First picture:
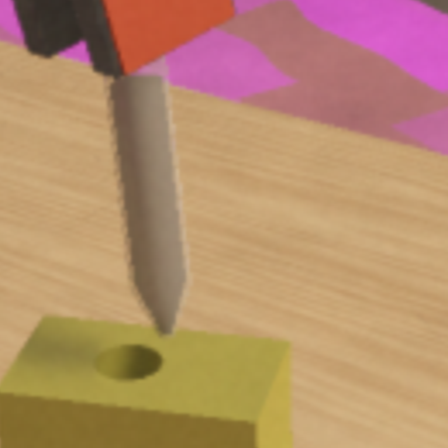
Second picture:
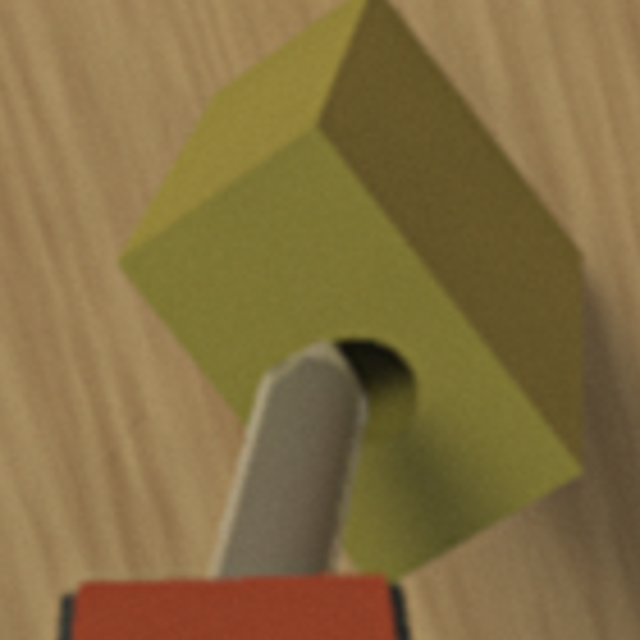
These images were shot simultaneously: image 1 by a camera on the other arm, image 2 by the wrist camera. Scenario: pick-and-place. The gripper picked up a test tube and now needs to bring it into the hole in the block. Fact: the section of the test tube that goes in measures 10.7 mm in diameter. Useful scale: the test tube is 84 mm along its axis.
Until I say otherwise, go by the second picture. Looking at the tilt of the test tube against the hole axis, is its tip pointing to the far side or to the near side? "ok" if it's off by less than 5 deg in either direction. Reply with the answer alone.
near side
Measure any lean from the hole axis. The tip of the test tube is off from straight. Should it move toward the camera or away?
away
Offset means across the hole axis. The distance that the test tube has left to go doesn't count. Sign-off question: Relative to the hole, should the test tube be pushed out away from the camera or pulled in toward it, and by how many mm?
Out away from the camera, 6.6 mm
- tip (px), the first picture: [166, 335]
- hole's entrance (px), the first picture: [128, 362]
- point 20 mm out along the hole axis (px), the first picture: [123, 262]
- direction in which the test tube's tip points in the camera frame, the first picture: [0.11, 0.96, 0.27]
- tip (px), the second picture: [324, 352]
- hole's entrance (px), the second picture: [361, 390]
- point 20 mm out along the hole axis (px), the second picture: [340, 479]
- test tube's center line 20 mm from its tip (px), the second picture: [298, 465]
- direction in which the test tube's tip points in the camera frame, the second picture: [0.18, -0.37, 0.91]
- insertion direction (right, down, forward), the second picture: [0.19, -0.25, 0.95]
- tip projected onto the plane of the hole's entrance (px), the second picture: [332, 323]
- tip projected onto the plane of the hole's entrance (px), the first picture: [168, 373]
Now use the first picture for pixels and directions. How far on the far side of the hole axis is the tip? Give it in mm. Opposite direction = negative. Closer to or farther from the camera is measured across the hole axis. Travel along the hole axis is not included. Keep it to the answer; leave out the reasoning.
-4.4
